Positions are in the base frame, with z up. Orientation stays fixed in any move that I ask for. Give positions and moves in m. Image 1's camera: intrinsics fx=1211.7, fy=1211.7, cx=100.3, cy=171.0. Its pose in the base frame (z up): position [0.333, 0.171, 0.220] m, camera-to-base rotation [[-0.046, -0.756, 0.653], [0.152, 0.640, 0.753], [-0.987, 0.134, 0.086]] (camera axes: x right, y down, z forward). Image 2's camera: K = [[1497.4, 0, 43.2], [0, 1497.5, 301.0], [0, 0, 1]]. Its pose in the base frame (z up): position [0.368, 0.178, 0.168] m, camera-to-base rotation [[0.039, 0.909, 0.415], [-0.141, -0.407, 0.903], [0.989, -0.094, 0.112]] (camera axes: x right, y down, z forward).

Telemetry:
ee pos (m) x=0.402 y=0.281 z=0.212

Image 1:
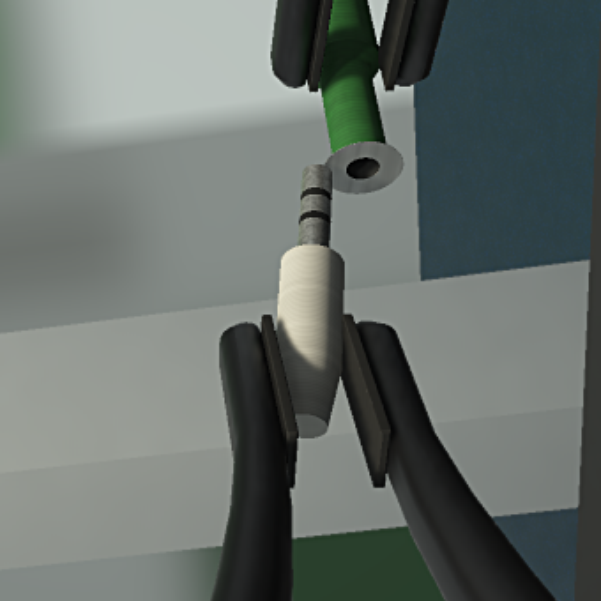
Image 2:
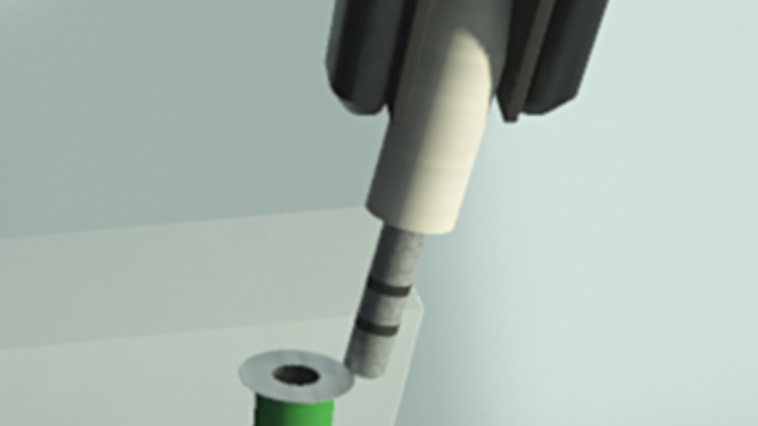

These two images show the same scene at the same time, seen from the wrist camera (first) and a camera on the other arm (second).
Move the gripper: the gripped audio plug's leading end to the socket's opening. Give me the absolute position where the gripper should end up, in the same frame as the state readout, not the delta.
x=0.402 y=0.282 z=0.207
